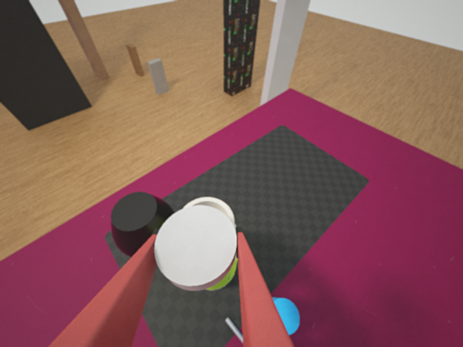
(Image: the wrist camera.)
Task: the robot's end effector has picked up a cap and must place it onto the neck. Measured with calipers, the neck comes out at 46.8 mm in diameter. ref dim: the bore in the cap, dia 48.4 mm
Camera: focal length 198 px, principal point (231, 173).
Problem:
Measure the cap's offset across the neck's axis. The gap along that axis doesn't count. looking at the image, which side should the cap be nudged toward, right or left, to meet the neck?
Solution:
right
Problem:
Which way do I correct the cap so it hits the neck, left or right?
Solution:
right
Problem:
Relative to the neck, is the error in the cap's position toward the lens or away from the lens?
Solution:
Toward the lens
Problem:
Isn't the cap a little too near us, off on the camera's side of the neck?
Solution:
Yes
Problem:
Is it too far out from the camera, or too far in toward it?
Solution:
Too far in toward the camera, 23 mm.
